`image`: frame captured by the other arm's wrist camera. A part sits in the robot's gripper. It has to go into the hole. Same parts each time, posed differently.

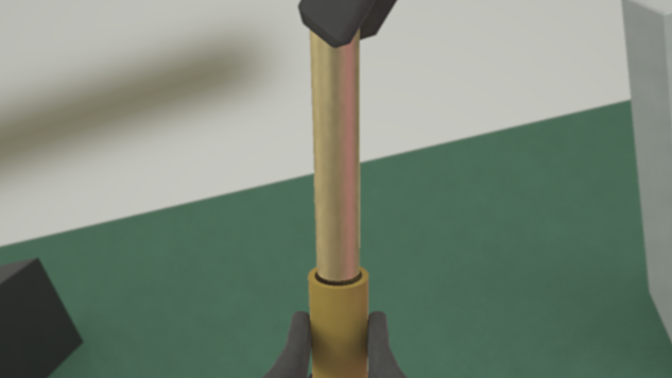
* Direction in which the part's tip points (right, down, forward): [0.00, 0.88, 0.48]

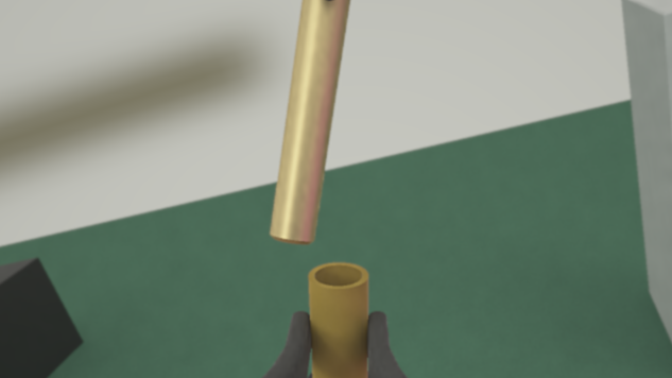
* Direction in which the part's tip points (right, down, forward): [-0.16, 0.96, 0.21]

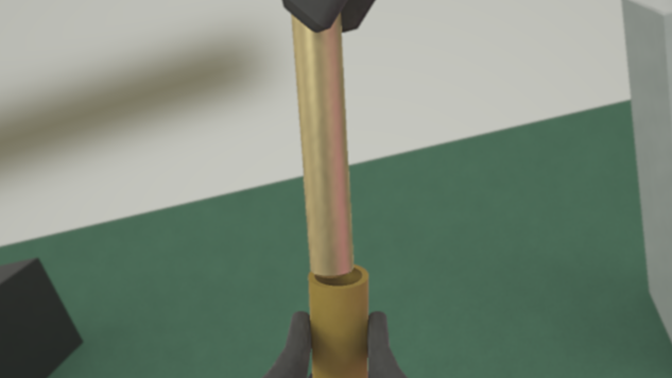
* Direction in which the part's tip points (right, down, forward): [0.05, 0.92, 0.38]

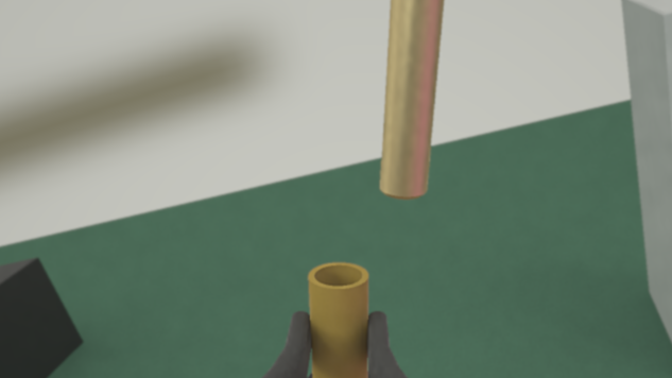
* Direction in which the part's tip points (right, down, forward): [-0.04, 0.88, 0.48]

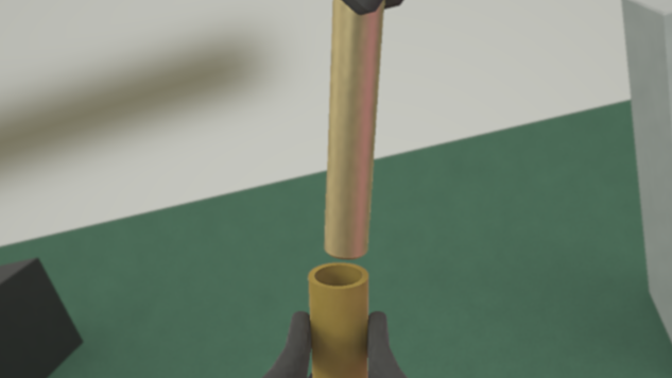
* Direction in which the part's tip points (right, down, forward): [-0.06, 0.87, 0.50]

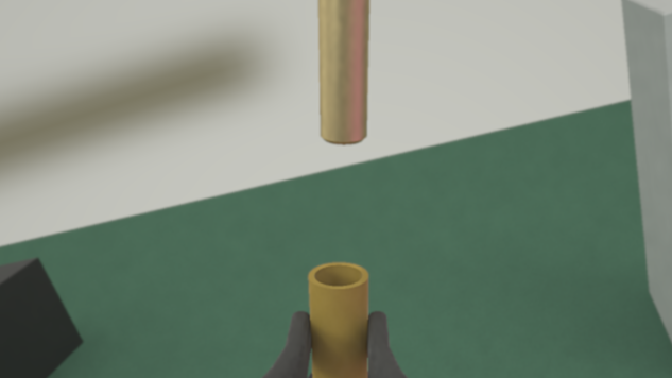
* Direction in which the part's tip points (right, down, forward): [-0.01, 0.86, 0.50]

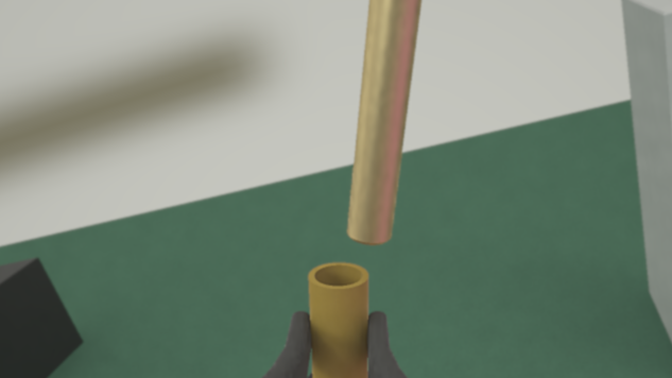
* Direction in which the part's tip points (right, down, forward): [-0.10, 0.87, 0.48]

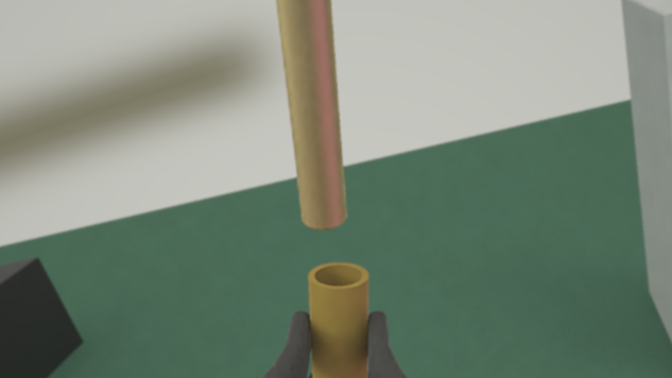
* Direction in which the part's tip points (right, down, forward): [0.05, 0.79, 0.61]
